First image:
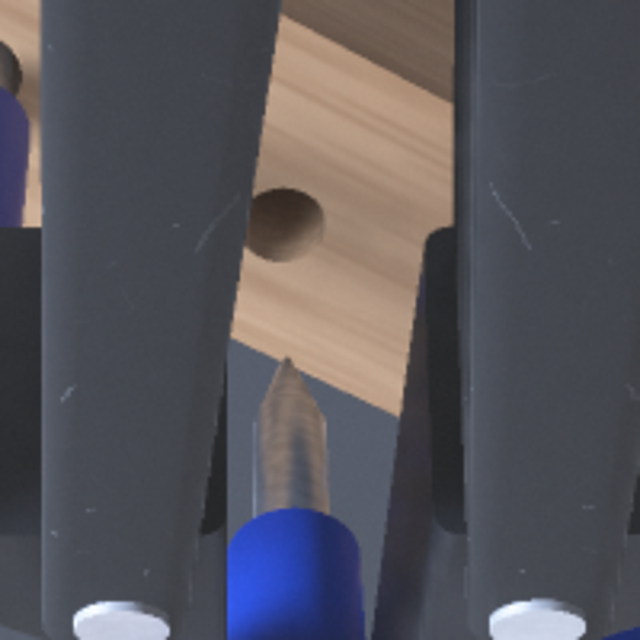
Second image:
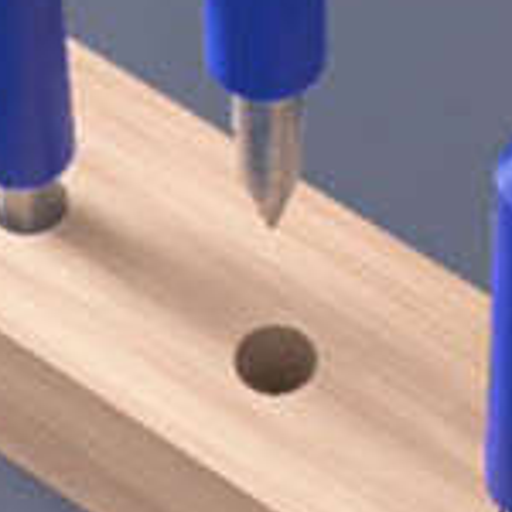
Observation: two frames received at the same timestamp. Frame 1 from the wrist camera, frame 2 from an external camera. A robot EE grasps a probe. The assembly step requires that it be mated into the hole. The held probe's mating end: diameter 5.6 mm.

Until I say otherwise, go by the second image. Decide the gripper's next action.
It's lined up and straight, so guide it straight in.
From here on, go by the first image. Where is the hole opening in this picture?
(282, 225)
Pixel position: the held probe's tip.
(287, 361)
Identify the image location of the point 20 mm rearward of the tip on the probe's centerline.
(292, 528)
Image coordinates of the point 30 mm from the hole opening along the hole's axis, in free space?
(289, 452)
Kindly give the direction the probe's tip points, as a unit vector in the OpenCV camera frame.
[0.00, -0.71, 0.71]
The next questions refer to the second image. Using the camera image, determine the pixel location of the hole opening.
(275, 360)
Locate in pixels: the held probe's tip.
(272, 224)
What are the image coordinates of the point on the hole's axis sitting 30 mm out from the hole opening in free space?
(268, 156)
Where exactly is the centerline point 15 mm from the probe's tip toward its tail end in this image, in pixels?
(268, 116)
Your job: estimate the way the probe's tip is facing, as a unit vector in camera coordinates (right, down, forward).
[-0.03, 0.67, 0.74]
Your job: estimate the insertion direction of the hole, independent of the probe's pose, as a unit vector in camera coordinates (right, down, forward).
[-0.03, 0.67, 0.74]
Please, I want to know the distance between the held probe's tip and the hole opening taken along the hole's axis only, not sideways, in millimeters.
19.6 mm
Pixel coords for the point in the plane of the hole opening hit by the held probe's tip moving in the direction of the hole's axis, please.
(276, 354)
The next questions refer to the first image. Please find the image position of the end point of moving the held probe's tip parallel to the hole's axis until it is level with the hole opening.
(282, 219)
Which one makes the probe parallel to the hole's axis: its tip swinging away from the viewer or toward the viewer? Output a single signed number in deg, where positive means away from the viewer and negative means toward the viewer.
0
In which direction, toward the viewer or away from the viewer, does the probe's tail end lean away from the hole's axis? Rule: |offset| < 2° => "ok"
ok
